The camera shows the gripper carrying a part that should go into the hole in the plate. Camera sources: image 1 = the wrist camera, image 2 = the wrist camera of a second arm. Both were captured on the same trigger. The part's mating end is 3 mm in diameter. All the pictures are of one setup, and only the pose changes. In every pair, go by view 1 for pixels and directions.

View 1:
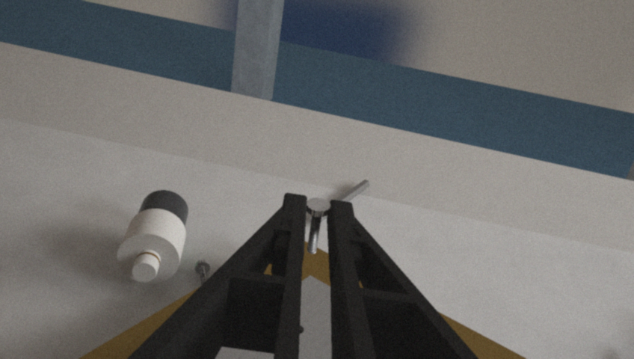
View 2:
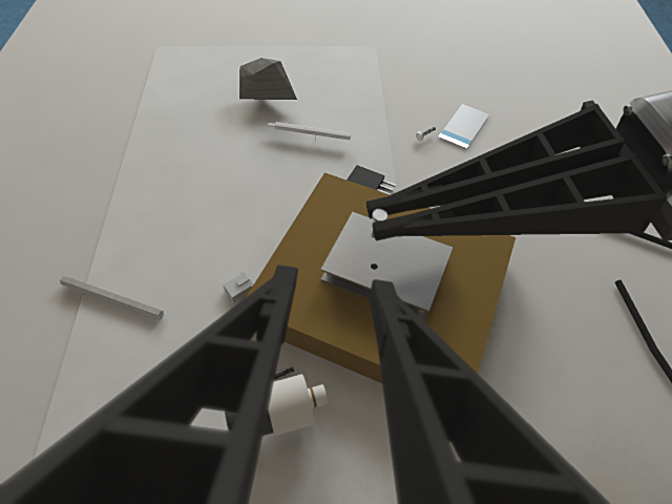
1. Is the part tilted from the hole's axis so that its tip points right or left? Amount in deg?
Right, 1.3 deg
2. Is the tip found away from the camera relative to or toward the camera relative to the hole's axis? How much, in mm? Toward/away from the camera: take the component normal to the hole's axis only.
Away, 3.0 mm
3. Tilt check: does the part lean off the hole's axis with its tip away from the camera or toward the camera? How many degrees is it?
Away, 5.0 deg
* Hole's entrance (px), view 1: (297, 329)

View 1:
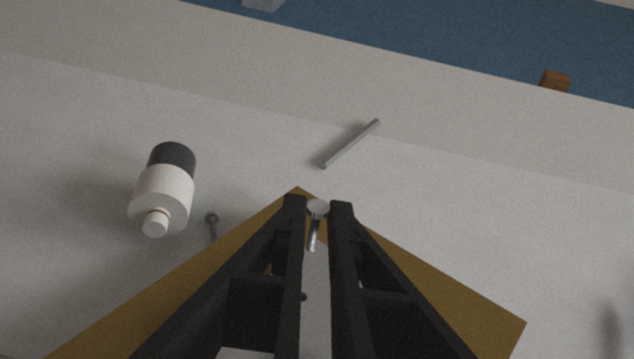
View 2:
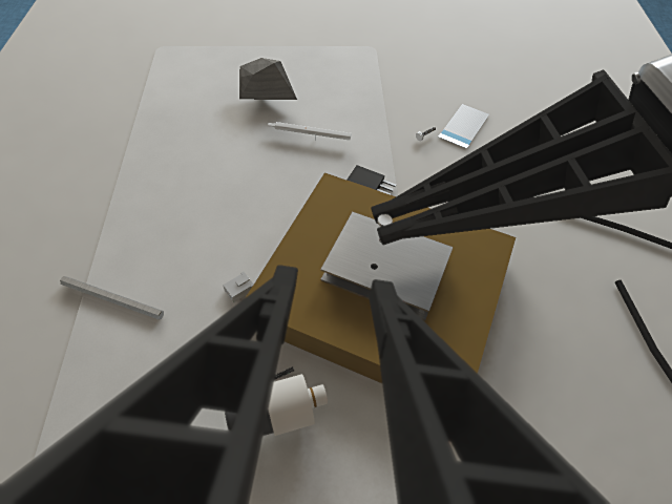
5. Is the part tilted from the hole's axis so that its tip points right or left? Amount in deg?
0.0 deg
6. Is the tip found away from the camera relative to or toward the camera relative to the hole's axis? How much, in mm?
Toward, 1.6 mm
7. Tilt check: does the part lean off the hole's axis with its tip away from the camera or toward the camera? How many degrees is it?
Toward, 0.1 deg
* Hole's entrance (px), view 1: (301, 296)

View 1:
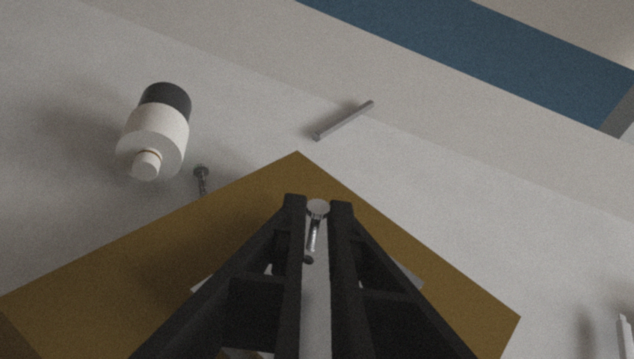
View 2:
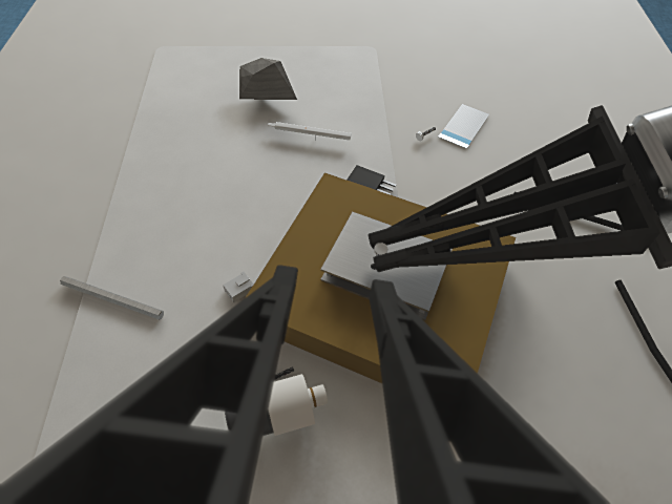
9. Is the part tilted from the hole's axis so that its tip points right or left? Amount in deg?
Right, 9.9 deg
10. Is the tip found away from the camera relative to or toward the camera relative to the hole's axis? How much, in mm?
Toward, 1.0 mm
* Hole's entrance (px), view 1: (307, 259)
